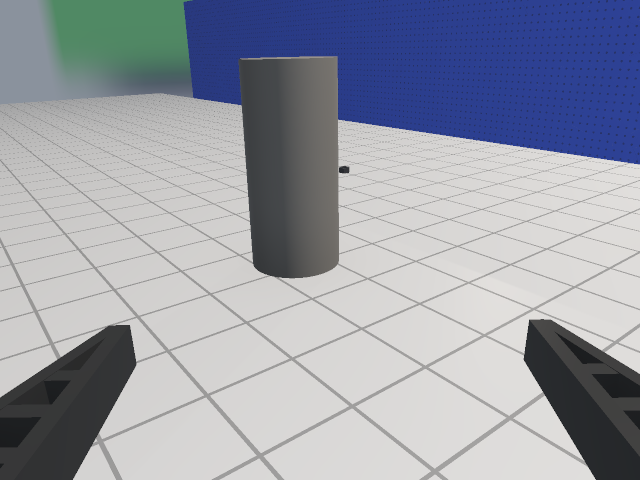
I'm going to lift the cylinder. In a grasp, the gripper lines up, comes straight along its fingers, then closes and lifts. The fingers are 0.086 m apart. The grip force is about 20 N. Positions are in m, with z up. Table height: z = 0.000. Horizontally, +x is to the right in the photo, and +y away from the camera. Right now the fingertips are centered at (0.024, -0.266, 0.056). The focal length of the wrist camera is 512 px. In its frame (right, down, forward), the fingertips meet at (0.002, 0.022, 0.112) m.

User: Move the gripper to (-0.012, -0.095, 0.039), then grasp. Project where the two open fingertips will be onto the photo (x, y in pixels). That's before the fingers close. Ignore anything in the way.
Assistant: (178, 202) and (336, 199)

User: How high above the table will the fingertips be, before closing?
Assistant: 0.039 m

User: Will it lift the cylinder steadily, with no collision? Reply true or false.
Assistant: false
